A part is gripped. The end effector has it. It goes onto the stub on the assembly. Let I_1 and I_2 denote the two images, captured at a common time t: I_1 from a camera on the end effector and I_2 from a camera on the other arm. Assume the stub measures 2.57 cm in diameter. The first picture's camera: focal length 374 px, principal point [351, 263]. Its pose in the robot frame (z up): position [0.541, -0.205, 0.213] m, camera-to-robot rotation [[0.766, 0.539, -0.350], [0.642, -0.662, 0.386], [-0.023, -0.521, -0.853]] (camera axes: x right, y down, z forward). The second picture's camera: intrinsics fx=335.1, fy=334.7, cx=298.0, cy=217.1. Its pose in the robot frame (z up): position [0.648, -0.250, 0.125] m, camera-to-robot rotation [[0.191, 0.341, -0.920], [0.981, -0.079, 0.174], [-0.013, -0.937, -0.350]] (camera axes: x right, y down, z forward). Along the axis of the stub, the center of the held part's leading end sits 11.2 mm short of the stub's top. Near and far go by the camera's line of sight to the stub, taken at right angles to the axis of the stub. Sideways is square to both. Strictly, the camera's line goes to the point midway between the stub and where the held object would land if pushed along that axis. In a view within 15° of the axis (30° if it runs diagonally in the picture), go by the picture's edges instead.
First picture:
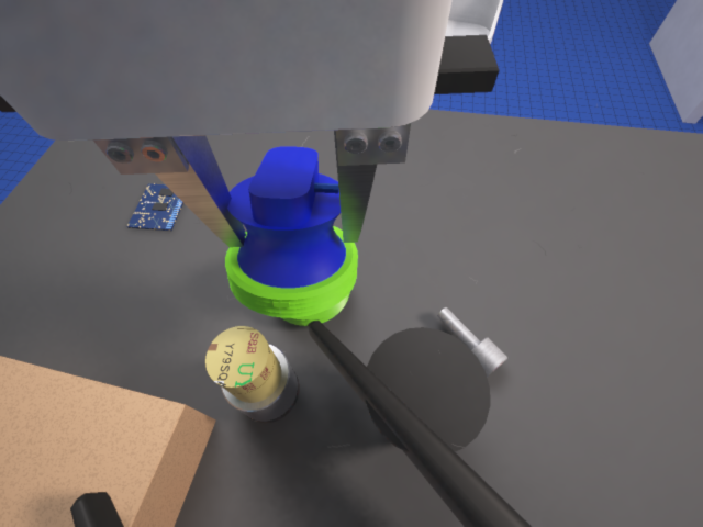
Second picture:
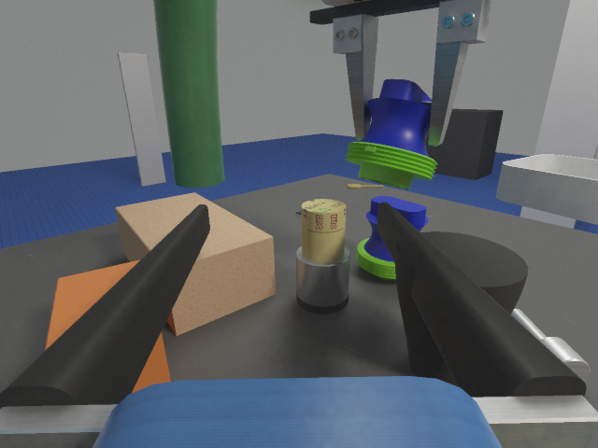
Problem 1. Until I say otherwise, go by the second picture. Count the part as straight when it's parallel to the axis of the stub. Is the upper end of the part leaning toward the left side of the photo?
No

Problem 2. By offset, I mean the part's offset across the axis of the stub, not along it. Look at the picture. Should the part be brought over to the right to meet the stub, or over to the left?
left

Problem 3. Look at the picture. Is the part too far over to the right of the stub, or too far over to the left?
right

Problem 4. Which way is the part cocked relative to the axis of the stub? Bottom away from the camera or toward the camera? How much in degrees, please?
Toward, 15°

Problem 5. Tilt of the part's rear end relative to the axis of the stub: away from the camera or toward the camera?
Away

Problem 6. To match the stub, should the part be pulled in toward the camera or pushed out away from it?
Pulled in
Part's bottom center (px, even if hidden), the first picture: [295, 285]
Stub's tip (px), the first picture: [237, 355]
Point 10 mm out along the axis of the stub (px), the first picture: [229, 347]
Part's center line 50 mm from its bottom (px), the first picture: [286, 176]
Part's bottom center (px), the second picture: [383, 183]
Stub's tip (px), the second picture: [323, 205]
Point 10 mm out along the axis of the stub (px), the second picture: [323, 188]
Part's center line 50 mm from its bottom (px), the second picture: [407, 96]
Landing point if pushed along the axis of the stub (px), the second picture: [381, 201]
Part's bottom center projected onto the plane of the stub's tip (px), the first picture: [299, 297]
